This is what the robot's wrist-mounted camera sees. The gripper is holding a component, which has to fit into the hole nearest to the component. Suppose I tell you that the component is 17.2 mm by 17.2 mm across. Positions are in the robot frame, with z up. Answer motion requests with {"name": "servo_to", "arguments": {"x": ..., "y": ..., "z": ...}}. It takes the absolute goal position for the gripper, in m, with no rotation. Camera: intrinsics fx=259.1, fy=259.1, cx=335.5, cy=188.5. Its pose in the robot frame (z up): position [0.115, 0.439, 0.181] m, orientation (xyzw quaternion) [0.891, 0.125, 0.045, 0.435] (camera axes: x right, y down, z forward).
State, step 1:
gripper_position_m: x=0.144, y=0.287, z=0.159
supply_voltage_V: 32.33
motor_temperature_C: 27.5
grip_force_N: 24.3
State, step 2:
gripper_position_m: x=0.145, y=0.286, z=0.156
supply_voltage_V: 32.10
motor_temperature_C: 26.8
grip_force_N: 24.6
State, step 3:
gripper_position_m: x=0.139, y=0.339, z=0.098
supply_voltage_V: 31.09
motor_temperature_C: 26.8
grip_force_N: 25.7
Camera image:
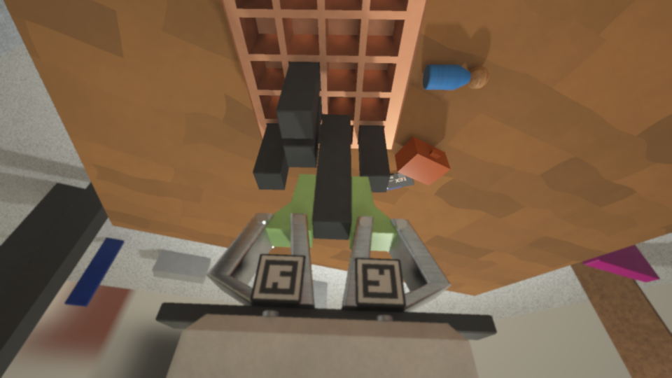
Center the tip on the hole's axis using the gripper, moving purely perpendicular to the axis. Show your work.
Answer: Now at x=0.139, y=0.339, z=0.098
Move by x=0.003, y=0.000, z=0.000
x: 0.139 + 0.003 = 0.142
y: 0.339 + 0.000 = 0.339
z: 0.098 + 0.000 = 0.098
=> {"name": "servo_to", "arguments": {"x": 0.142, "y": 0.339, "z": 0.098}}
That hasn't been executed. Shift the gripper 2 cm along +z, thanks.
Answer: {"name": "servo_to", "arguments": {"x": 0.139, "y": 0.339, "z": 0.118}}
